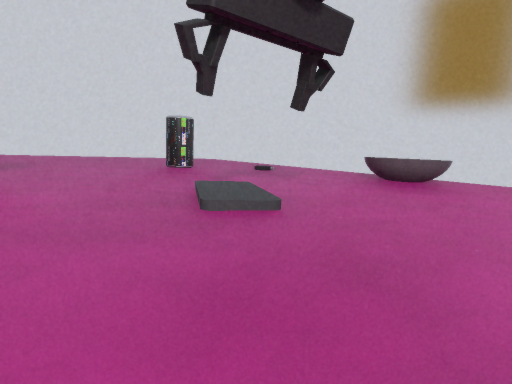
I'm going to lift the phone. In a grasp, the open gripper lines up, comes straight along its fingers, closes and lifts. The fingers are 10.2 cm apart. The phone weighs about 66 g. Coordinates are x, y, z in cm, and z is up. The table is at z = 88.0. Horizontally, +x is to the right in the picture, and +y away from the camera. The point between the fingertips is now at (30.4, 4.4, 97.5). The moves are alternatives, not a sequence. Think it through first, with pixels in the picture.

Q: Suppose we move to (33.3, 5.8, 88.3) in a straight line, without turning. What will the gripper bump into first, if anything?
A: Path of the gripper's tip: (255, 102) to (279, 195)
Height above the table: 9.5 cm to 0.3 cm
After 9.0 cm, a finger hits the phone at (240, 193).
Answer: The phone

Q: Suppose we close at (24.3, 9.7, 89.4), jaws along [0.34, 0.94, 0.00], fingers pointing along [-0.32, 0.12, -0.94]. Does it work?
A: Open fingertips: (176, 180) and (220, 174)
Their height above the table: 1.4 cm
Way in: clear.
Between the pads: nothing. They close 0.3 cm short of it.
Answer: No.

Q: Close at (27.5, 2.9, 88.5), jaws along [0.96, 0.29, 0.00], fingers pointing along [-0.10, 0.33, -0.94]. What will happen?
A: Open fingertips: (166, 195) and (271, 195)
Their height above the table: 0.5 cm
Way in: clear.
The fingers overlap it by 0.7 cm from their tips.
Width at the pads: 7.0 cm
Once gripped, the pads press on it about 5° from head-on.
Weight: about 66 g
Center of mass: (230, 192)
The pads can hold that.
Answer: It's held firmly, and lifts cleanly.
